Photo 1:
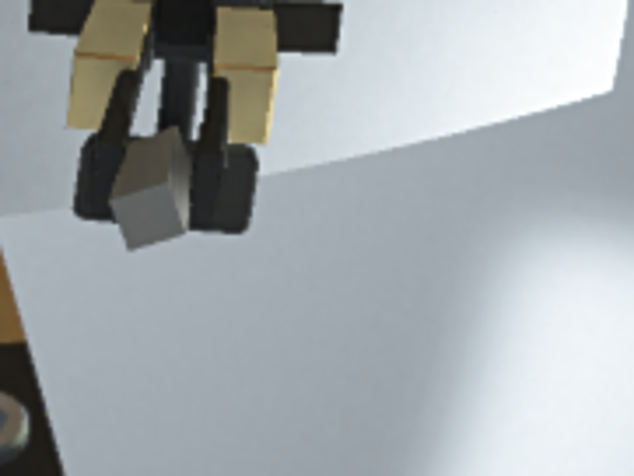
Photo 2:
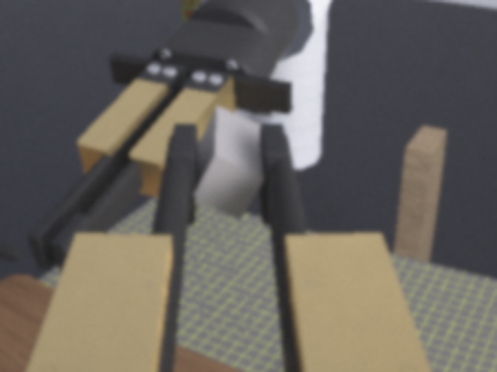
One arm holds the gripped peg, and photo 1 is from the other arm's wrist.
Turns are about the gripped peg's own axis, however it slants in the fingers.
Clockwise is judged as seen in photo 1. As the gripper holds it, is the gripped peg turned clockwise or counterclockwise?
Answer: counterclockwise
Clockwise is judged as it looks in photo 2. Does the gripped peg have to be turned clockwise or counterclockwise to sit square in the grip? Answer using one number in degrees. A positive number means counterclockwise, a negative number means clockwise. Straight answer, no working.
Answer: 26
